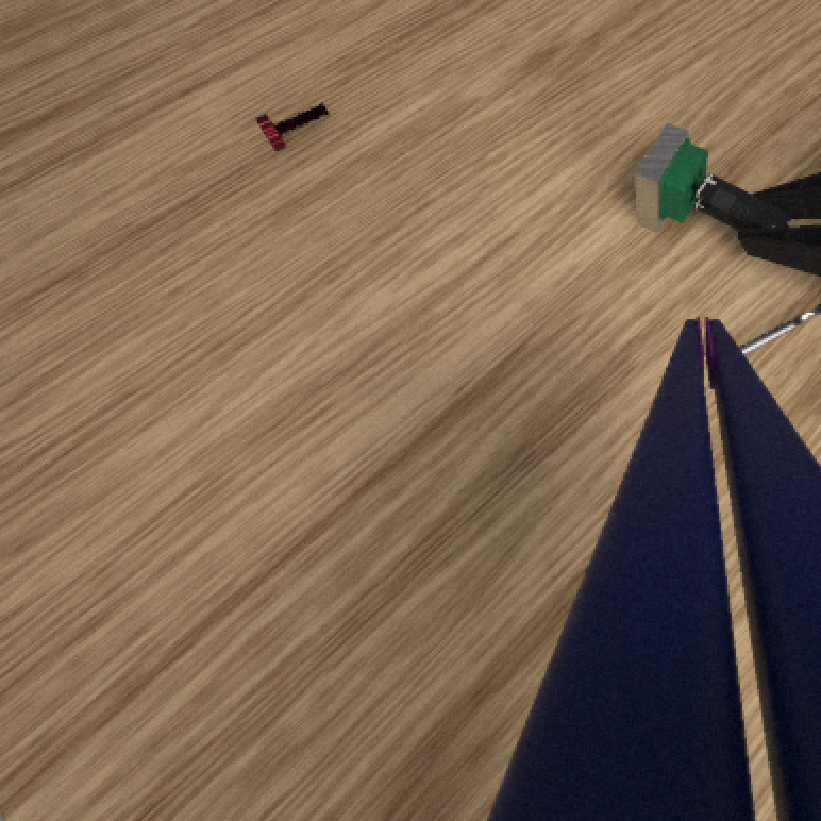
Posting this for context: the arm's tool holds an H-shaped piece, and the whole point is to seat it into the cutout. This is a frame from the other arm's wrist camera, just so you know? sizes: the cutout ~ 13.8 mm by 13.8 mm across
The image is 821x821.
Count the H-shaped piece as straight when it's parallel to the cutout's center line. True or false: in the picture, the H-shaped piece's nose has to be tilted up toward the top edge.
False
